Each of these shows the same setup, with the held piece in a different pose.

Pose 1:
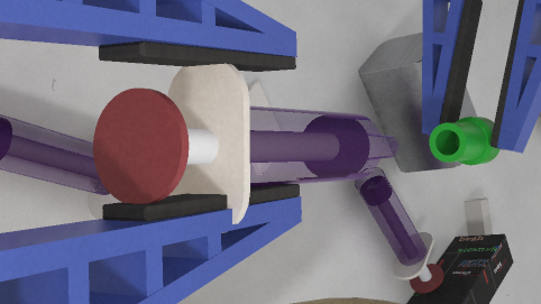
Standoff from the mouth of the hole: 28 mm

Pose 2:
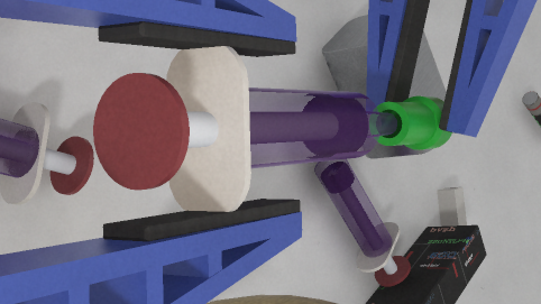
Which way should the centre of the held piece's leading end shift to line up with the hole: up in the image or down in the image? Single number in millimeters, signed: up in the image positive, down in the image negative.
0
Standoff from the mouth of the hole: 1 mm

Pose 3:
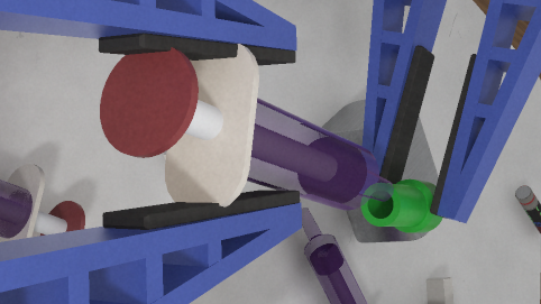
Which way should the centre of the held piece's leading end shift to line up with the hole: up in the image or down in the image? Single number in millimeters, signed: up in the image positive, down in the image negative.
-3
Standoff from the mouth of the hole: 3 mm

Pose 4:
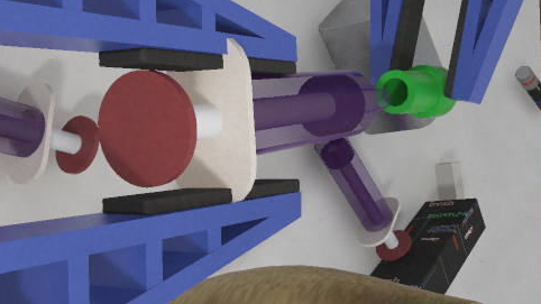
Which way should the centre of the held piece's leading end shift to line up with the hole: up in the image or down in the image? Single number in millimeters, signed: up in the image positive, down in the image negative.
1
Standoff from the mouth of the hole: 3 mm
